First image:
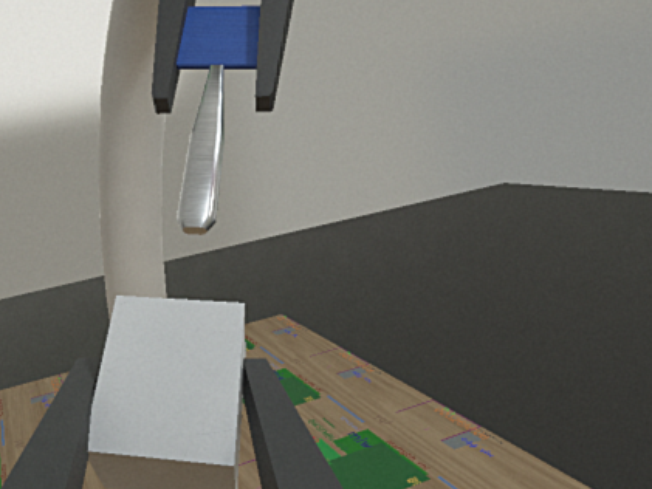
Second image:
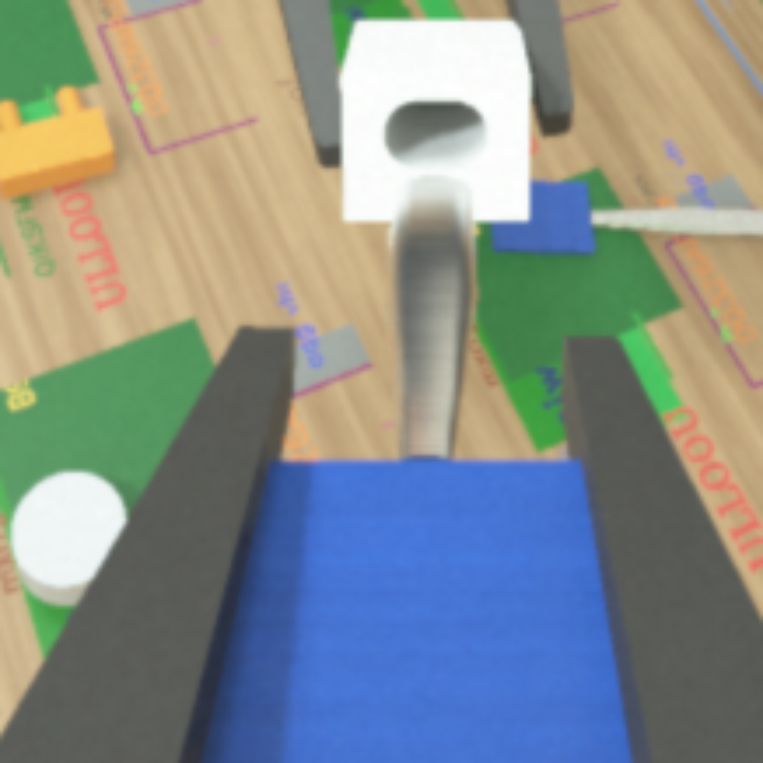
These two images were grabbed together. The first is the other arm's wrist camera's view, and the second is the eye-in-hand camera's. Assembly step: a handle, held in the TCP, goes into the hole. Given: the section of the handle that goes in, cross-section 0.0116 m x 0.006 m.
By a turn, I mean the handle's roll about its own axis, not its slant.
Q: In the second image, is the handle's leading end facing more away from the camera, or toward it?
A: away
